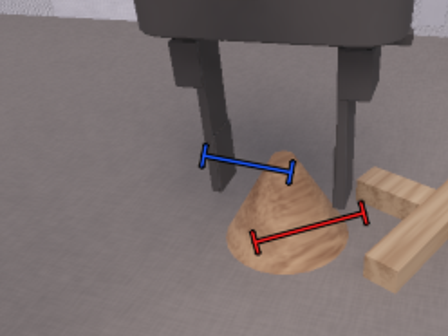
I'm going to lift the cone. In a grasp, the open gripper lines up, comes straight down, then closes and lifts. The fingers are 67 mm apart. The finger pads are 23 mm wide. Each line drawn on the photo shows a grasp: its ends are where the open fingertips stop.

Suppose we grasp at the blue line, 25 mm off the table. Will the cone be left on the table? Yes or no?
Yes
